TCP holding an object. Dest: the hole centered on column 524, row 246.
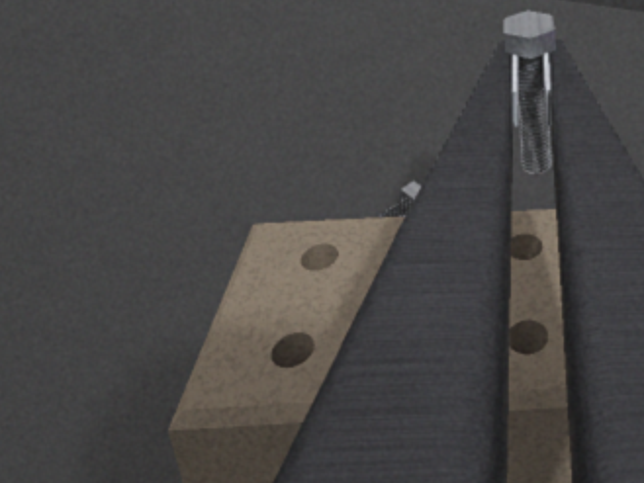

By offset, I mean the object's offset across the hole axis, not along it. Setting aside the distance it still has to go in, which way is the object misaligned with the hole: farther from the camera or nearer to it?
Farther
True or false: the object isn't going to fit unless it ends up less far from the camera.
True
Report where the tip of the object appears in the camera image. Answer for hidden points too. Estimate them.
(536, 166)
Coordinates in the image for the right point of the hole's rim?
(542, 245)
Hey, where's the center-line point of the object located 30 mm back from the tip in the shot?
(529, 34)
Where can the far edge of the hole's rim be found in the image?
(524, 233)
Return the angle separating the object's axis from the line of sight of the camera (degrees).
53.2°
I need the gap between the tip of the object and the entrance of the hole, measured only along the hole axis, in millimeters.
12 mm
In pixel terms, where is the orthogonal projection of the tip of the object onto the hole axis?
(522, 198)
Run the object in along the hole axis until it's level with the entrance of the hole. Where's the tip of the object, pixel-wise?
(537, 212)
